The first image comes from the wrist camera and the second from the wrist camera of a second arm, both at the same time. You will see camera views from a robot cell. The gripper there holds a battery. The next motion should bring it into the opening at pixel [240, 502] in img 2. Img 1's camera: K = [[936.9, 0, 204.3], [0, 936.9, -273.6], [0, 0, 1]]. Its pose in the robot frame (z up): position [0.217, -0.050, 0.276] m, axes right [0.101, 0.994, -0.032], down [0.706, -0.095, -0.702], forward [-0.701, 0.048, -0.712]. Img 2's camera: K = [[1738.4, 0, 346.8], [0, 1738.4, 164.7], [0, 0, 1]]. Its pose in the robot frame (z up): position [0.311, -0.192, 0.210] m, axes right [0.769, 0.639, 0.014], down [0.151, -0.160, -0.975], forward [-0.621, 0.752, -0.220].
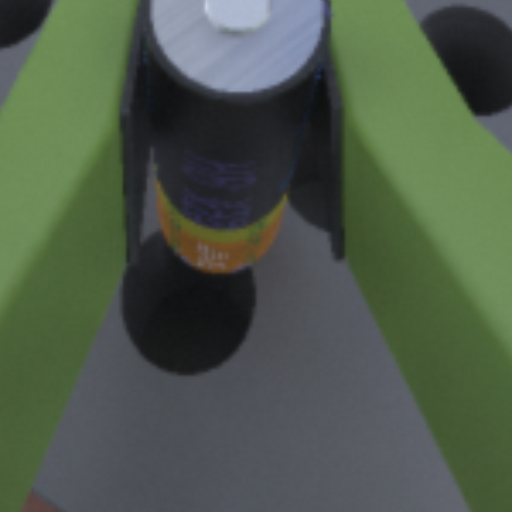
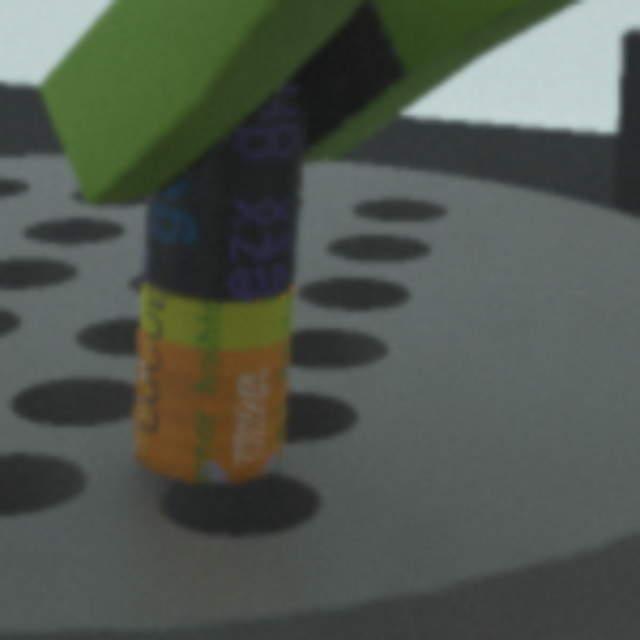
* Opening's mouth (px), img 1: (188, 294)
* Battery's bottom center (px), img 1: (219, 203)
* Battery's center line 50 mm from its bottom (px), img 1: (231, 68)
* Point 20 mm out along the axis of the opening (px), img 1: (180, 250)
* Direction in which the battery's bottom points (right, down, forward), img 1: [-0.01, 0.67, 0.74]
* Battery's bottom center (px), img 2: (207, 455)
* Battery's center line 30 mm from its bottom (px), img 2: (222, 219)
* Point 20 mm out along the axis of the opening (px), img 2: (240, 338)
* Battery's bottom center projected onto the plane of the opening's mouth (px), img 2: (207, 463)
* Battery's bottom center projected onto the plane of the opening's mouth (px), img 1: (219, 206)

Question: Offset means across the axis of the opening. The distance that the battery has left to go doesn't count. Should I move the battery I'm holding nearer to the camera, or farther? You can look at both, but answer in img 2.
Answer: I should move it nearer.
